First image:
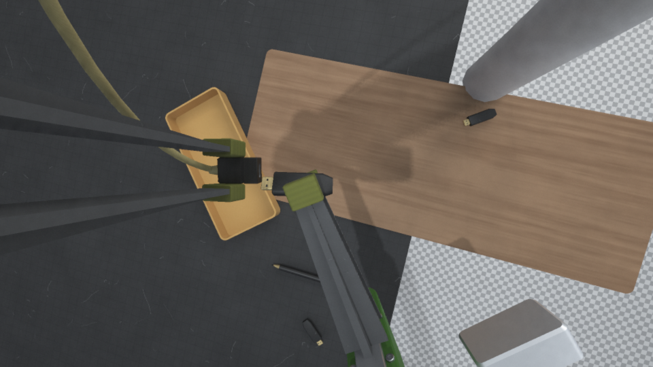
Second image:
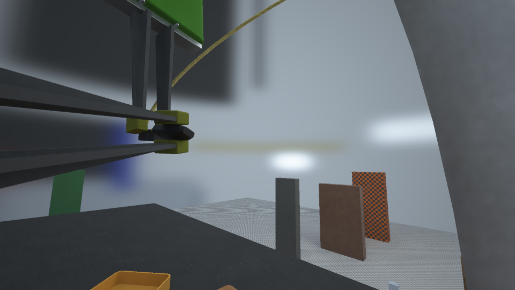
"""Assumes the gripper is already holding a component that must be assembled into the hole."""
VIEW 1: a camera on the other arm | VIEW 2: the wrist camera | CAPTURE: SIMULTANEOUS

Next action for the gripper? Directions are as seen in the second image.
Turn the component 25° counterclockwise, as seen from its back end. Shift the component 3.1 mm down in the image and 7.3 mm away from the camera. Then slide it straight in.

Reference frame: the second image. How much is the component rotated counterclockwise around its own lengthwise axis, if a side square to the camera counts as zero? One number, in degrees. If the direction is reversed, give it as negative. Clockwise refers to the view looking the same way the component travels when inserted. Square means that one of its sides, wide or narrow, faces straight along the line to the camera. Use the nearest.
-29

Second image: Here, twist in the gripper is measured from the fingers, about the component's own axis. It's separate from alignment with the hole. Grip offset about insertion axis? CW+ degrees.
+29°

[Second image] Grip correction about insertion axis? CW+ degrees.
-29°
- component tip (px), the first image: [261, 183]
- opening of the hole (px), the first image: [259, 170]
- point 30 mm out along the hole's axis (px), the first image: [309, 170]
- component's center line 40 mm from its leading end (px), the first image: [330, 185]
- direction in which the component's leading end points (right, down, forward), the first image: [-1.00, -0.04, 0.03]
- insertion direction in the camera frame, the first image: [-1.00, -0.01, 0.03]
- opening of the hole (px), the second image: [162, 136]
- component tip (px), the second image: [155, 131]
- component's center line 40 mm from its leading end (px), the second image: [187, 132]
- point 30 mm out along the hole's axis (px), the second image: [186, 136]
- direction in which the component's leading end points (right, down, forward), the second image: [-0.83, -0.04, 0.56]
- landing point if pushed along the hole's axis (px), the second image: [153, 131]
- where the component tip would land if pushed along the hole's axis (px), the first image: [258, 183]
